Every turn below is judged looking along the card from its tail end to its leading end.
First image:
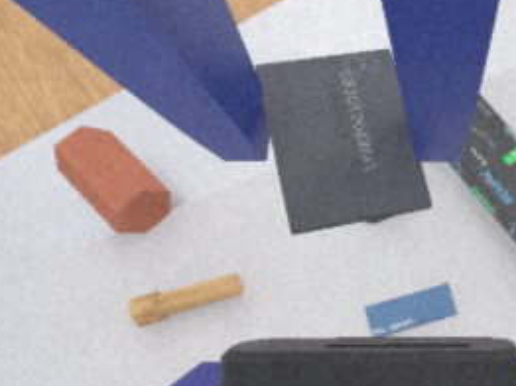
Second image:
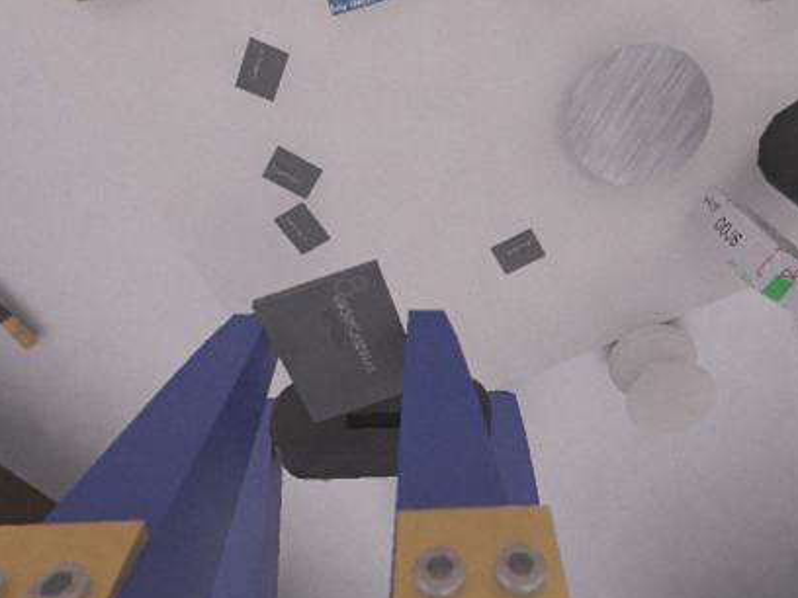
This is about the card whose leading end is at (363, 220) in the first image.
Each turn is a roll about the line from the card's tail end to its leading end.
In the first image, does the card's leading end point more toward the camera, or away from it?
toward

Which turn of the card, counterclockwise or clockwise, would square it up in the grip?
clockwise

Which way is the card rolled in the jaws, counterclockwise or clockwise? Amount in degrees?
9.1° counterclockwise
